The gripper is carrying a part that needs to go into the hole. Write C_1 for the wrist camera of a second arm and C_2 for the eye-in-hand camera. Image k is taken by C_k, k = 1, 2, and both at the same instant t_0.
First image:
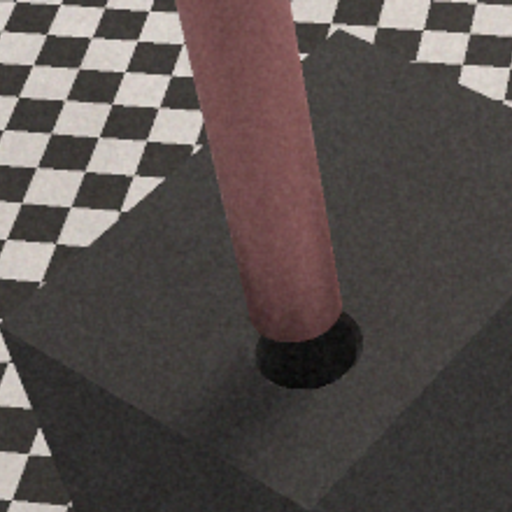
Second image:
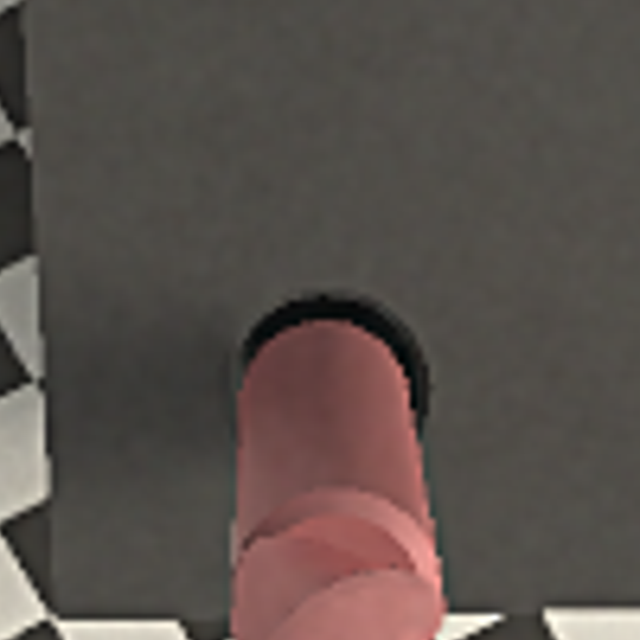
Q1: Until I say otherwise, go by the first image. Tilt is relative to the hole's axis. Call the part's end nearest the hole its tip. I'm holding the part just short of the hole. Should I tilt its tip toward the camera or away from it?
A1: Away from the camera.
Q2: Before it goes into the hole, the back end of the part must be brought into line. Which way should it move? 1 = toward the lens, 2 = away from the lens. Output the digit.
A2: 1
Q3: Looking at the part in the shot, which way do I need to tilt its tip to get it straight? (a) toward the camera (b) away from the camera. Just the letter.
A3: b
